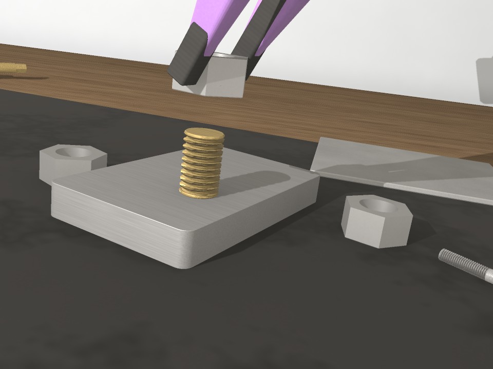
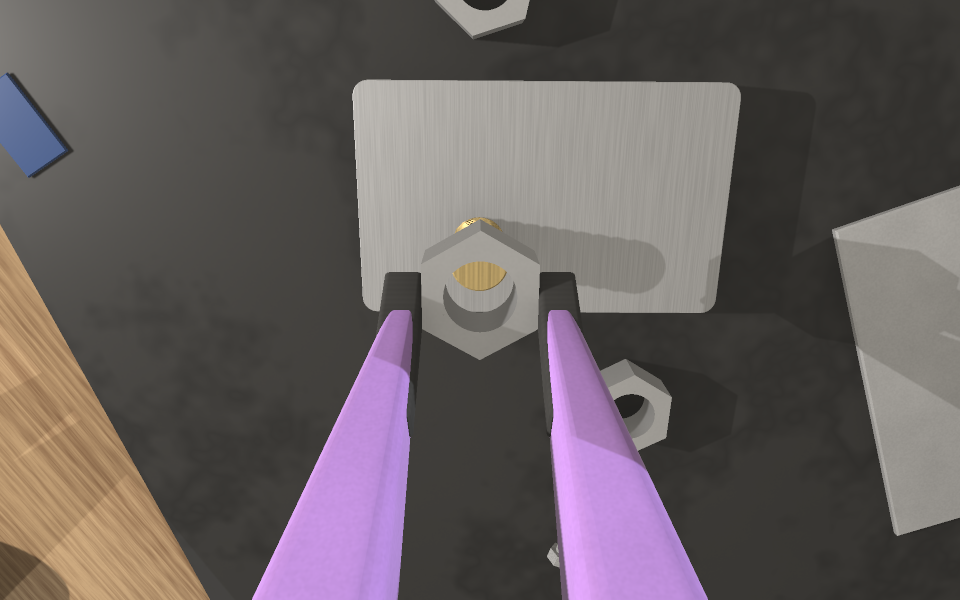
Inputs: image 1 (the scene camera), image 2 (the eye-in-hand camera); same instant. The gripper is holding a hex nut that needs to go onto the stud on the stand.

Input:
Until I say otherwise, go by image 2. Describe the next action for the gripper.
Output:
It's lined up and straight, so push it straight on.
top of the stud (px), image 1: (204, 132)
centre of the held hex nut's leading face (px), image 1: (209, 91)
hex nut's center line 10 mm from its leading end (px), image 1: (211, 64)
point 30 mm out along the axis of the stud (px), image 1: (213, 52)
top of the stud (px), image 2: (479, 263)
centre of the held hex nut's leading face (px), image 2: (479, 280)
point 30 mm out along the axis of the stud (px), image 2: (479, 298)
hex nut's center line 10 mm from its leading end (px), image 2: (480, 292)
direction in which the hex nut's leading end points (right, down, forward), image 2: [-0.01, -0.31, 0.95]
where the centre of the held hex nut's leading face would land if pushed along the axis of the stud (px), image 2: (479, 263)
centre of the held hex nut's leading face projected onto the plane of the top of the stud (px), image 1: (204, 132)
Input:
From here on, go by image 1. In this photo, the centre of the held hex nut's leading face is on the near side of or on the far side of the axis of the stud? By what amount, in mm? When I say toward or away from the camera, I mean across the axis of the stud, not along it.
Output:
0.0 mm
